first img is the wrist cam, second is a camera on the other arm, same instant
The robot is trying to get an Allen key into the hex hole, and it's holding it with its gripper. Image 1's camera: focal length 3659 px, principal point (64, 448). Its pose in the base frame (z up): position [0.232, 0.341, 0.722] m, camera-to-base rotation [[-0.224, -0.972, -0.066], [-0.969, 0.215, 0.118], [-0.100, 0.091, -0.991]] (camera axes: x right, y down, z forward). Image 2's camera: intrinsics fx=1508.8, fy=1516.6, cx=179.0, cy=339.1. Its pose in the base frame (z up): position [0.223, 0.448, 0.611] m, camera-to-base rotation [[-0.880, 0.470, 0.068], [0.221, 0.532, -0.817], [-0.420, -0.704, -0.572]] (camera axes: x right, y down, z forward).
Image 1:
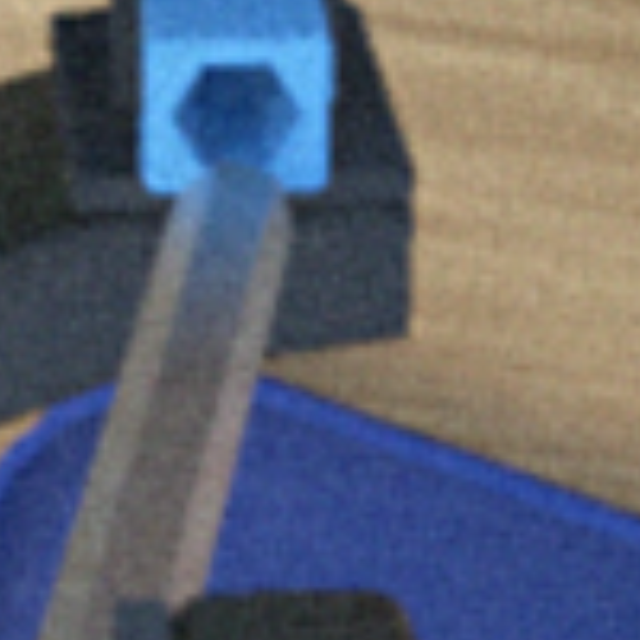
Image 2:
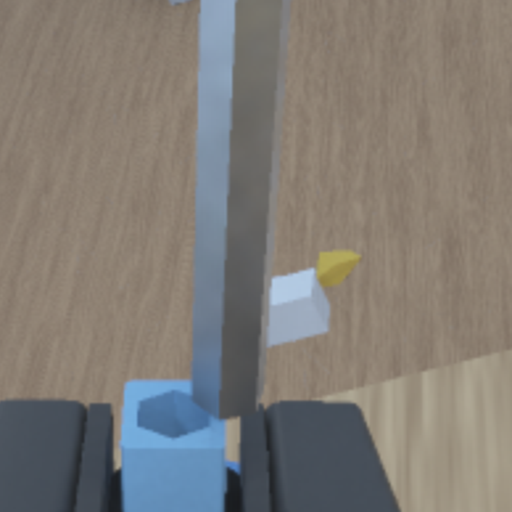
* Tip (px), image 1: (236, 207)
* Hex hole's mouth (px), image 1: (236, 116)
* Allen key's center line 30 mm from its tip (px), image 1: (149, 516)
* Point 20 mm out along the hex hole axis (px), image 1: (256, 298)
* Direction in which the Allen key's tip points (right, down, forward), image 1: [0.17, -0.51, 0.85]
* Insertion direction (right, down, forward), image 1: [-0.01, -0.50, 0.87]
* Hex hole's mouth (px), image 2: (174, 413)
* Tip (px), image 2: (227, 397)
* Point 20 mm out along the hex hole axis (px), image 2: (172, 192)
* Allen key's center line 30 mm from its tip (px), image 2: (242, 79)
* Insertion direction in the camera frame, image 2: [0.00, 0.84, 0.55]
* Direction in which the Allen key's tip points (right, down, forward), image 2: [-0.01, 0.73, 0.68]
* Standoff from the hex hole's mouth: 1.7 mm
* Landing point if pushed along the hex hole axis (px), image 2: (227, 414)
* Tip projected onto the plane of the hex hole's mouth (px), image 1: (235, 193)
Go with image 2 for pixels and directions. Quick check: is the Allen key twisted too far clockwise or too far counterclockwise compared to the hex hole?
clockwise
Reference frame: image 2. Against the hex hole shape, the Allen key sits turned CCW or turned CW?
CW
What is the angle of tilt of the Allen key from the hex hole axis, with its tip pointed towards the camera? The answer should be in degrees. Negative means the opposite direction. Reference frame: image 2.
-9.9
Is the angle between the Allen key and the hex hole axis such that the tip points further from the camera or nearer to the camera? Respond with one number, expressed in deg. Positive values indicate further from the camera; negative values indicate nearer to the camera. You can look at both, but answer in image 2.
9.9
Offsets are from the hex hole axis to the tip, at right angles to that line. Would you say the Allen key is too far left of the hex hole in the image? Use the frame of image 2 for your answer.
No
